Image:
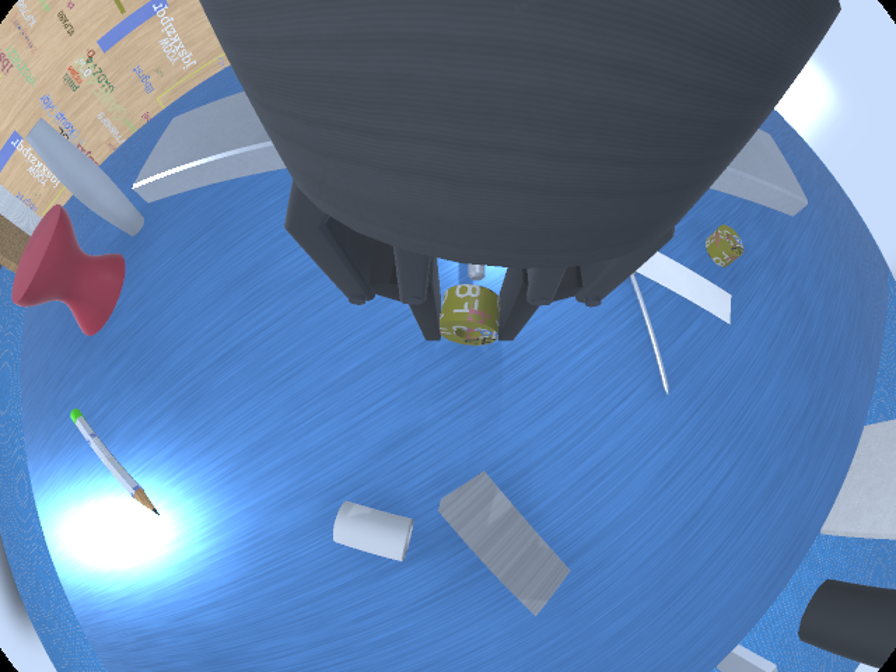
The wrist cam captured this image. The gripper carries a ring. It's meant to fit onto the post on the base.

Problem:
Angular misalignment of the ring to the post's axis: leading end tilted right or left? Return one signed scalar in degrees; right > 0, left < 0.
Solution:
6.0
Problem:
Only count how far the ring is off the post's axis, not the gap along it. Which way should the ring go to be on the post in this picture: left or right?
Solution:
right
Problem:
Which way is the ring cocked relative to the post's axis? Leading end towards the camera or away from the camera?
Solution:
away
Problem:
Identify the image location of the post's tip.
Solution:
[476, 278]
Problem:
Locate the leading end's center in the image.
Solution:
[472, 299]
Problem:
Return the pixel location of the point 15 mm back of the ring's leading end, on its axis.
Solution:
[467, 333]
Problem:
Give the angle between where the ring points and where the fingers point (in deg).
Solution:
83.4°
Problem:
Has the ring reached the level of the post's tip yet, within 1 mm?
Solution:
no
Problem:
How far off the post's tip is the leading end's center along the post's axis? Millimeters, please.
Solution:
8.5 mm
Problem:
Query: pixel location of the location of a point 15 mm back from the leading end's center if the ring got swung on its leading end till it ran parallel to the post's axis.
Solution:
[471, 335]
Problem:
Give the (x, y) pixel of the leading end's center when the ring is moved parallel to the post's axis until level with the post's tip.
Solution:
[472, 280]
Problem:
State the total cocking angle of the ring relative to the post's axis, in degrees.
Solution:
8.4°
